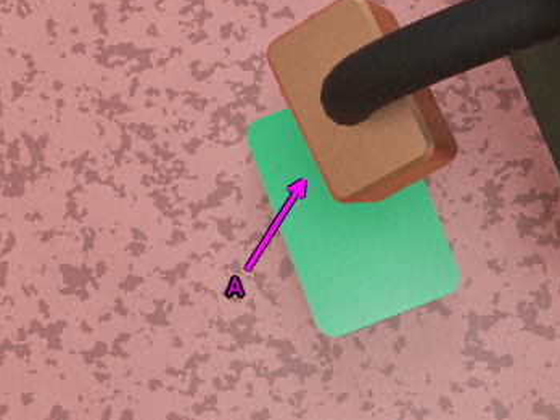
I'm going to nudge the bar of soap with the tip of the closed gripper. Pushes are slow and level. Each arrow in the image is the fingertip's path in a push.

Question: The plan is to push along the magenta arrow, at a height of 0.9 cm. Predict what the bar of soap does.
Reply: It slides, and turns clockwise by about 20° (seen from above).
